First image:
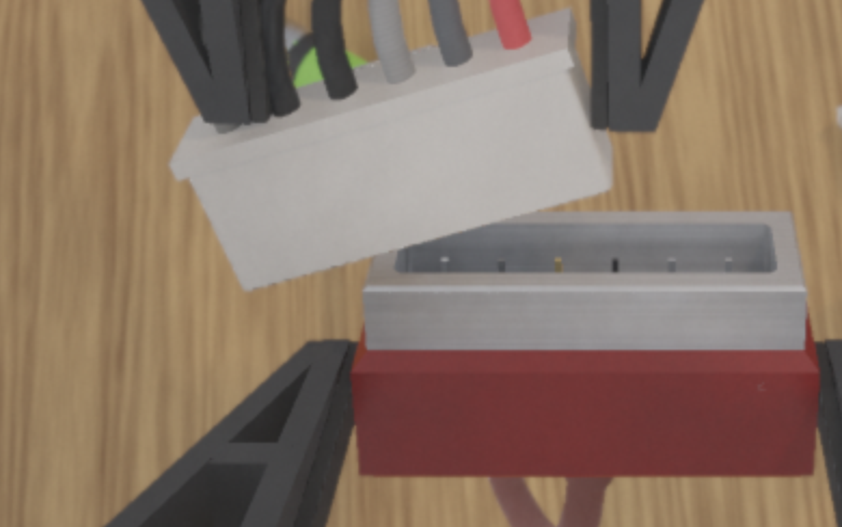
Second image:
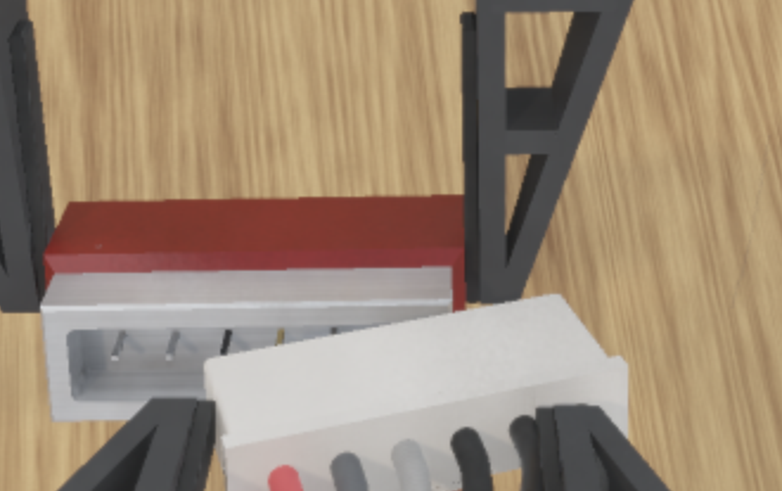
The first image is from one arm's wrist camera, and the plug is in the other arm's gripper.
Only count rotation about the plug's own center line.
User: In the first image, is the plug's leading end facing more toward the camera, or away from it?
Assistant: Away
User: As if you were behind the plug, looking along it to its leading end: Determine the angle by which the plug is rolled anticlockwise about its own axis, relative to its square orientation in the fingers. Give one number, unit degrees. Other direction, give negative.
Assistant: 3
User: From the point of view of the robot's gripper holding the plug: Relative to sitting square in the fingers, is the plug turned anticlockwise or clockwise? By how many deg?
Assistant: Anticlockwise, 3 deg
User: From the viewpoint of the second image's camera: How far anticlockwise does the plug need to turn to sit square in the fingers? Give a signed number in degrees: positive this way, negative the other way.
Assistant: -3
